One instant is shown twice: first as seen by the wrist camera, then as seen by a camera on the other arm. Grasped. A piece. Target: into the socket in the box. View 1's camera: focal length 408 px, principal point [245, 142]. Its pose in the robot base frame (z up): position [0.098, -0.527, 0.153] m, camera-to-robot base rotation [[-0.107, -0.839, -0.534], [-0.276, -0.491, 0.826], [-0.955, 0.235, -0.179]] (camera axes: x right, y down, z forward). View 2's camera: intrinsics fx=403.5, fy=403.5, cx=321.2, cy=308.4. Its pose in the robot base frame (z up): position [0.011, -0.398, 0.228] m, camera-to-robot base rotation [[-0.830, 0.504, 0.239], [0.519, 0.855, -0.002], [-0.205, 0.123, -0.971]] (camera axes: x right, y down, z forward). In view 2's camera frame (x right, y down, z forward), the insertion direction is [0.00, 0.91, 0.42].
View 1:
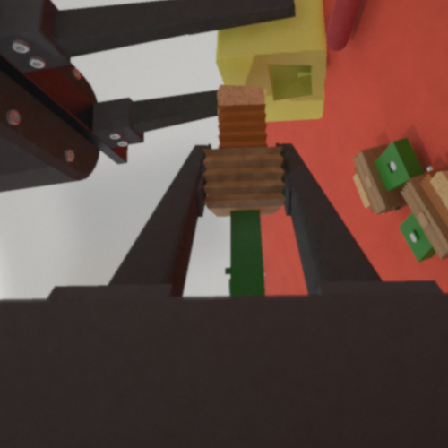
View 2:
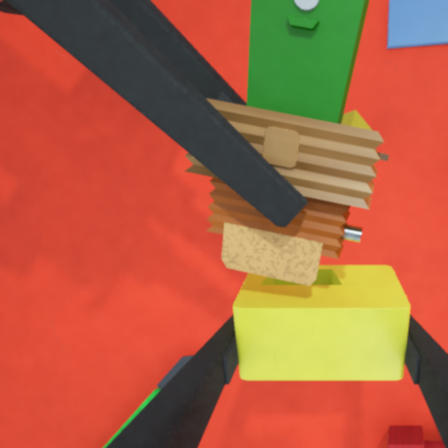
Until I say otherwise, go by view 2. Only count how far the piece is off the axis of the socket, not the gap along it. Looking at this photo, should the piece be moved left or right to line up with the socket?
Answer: It should be moved right.

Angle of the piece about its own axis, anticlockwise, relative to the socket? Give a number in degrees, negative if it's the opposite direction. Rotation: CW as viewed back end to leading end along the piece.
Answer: -8

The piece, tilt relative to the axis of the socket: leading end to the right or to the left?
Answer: left

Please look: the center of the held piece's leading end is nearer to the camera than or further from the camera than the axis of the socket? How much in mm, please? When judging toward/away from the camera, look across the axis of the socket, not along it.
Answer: 15.2 mm nearer

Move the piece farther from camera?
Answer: Yes
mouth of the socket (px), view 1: [291, 82]
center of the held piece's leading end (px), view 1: [241, 96]
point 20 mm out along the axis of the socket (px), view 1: [293, 137]
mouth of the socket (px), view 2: [302, 276]
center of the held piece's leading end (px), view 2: [274, 269]
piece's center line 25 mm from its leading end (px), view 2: [288, 169]
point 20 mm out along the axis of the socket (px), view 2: [300, 209]
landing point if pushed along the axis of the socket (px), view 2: [275, 297]
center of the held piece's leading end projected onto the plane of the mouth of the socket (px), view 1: [241, 75]

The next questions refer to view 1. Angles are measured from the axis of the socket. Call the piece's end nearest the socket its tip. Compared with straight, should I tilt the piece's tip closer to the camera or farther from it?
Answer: Farther from the camera.

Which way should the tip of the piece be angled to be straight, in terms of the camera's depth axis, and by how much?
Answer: Away from the camera, 10°
